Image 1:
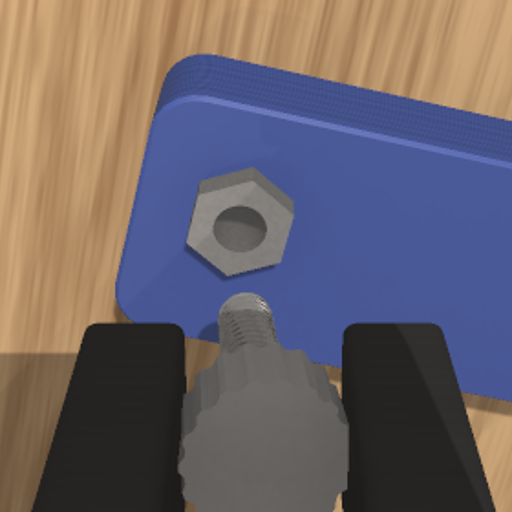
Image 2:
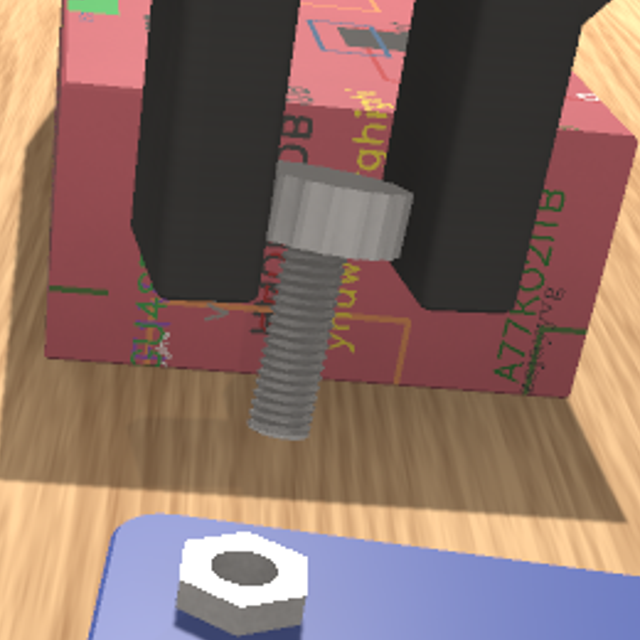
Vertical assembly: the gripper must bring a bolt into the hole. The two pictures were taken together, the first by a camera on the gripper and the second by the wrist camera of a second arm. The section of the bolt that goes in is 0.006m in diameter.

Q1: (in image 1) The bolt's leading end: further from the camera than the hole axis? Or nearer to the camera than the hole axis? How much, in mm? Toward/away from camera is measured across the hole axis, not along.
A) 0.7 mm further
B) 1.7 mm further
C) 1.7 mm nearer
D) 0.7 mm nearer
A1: A
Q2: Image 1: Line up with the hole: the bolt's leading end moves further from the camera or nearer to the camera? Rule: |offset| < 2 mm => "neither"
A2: neither
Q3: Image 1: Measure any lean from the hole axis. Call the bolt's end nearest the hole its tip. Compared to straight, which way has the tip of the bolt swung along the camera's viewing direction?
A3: Away from the camera
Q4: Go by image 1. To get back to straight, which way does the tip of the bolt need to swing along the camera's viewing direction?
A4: Toward the camera
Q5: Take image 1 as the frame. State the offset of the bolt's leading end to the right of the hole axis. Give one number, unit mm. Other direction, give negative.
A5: 1.0
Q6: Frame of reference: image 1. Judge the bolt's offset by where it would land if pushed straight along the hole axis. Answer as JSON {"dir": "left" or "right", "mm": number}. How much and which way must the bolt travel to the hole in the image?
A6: {"dir": "left", "mm": 1.0}
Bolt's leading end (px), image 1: (244, 316)
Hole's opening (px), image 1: (239, 229)
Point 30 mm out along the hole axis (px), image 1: (230, 420)
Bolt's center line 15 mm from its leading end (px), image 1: (258, 403)
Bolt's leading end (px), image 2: (277, 430)
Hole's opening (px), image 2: (244, 567)
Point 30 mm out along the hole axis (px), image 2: (289, 273)
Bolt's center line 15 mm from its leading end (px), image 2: (312, 266)
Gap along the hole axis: 15.3 mm
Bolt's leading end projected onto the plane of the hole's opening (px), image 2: (255, 571)
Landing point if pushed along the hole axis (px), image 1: (247, 234)
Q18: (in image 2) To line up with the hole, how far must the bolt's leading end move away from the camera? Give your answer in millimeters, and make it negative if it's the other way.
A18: 0.4
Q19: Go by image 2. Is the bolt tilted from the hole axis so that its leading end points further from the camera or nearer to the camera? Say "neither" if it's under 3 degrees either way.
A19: Nearer
